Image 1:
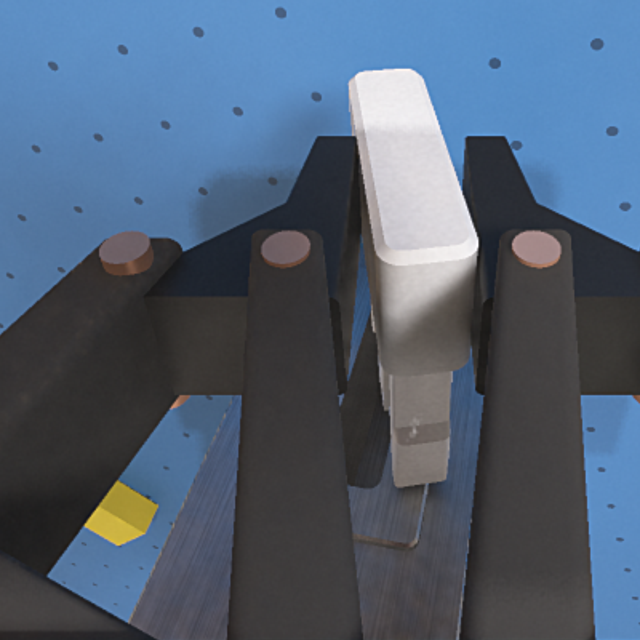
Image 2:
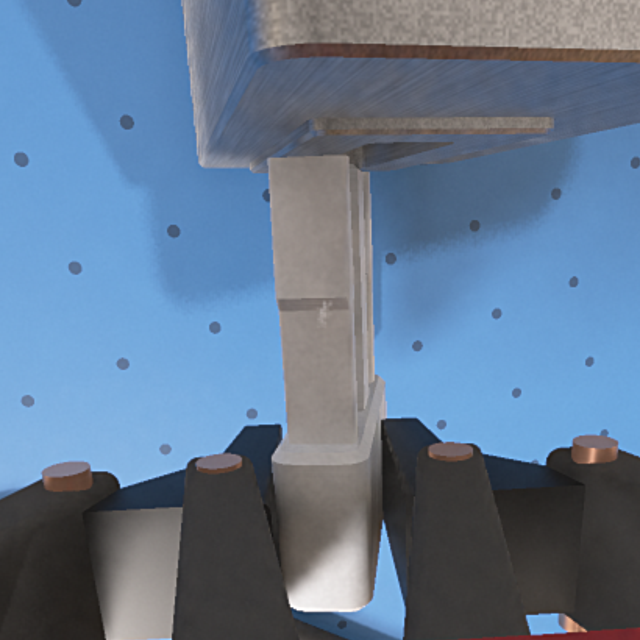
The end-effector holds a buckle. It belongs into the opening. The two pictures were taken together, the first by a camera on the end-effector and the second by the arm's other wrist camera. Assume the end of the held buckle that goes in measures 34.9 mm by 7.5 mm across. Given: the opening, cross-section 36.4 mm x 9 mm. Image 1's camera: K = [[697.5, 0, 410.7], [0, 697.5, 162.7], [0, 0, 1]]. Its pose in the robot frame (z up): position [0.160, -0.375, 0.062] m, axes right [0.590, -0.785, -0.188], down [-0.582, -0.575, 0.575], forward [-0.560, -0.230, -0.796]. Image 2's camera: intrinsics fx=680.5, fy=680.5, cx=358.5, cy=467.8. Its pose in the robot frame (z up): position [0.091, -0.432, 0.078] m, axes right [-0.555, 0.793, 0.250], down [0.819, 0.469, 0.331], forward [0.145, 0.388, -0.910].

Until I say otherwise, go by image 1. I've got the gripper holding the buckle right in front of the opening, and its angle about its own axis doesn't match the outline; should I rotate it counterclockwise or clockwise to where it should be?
Rotate it 20° clockwise.
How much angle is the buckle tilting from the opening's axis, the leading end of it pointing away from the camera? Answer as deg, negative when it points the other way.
0
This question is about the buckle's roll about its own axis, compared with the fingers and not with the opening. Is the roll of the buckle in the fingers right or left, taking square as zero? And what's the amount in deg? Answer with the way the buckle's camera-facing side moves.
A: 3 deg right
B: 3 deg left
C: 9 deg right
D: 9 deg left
C
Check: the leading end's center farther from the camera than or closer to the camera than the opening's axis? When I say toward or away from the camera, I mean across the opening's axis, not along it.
Closer
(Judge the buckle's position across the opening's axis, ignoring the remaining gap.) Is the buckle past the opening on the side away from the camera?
No
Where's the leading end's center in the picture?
(405, 390)
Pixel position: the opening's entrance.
(376, 379)
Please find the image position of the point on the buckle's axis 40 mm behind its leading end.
(403, 191)
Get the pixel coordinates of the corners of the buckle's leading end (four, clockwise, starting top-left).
(371, 318), (413, 313), (447, 480), (394, 488)
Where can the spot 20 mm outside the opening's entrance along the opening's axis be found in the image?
(372, 293)
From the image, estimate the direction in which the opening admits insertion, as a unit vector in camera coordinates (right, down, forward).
[0.00, 0.81, 0.59]
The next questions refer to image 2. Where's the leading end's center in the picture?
(327, 166)
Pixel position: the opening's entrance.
(365, 158)
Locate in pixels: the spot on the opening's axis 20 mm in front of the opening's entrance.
(370, 328)
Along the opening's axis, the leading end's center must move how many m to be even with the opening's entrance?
0.0010 m
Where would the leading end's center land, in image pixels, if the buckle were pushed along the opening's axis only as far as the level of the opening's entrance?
(327, 157)
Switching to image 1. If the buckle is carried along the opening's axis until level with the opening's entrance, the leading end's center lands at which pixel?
(405, 394)
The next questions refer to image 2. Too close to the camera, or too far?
Too close.
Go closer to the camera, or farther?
Farther.
